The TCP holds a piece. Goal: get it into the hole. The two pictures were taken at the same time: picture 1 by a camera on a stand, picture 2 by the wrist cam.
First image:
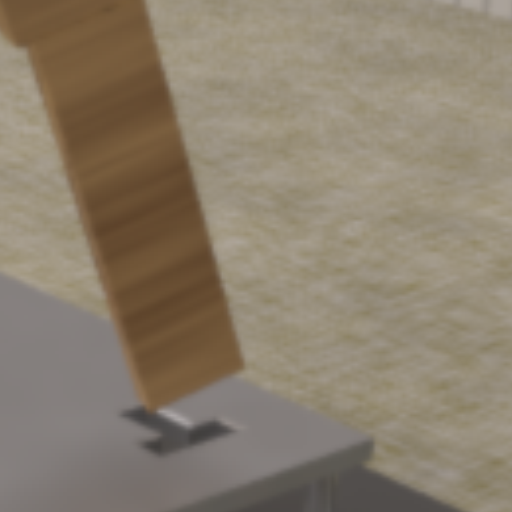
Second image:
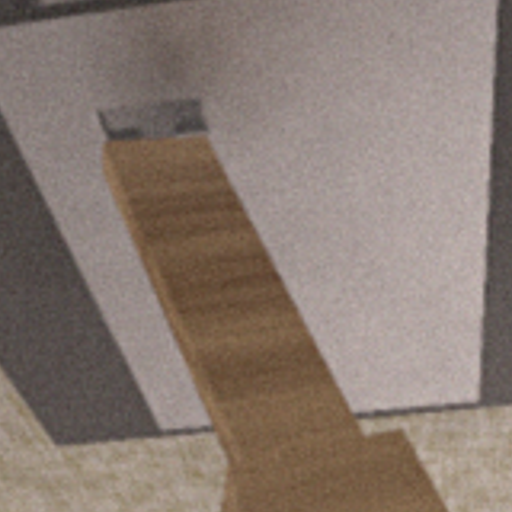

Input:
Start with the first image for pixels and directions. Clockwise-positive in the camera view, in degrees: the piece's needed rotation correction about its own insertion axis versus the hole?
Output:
-19°

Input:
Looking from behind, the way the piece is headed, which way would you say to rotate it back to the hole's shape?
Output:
Counterclockwise.

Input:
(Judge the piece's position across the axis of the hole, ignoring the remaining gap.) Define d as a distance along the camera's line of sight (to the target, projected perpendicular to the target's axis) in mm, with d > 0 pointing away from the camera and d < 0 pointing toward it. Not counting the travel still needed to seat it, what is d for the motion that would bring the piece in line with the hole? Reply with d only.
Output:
1.7

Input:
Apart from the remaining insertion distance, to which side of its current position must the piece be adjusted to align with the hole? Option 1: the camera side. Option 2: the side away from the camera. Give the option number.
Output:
2

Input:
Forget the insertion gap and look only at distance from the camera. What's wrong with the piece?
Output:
Too close to the camera.

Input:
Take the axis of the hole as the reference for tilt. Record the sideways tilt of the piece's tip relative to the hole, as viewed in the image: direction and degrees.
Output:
Right, 16°

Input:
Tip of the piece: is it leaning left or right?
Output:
Right.

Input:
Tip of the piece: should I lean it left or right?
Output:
Left.

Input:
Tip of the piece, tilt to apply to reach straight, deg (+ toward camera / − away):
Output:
14°

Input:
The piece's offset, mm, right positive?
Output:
1.4 mm

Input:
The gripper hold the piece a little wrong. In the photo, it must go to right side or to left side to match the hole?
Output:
Left side
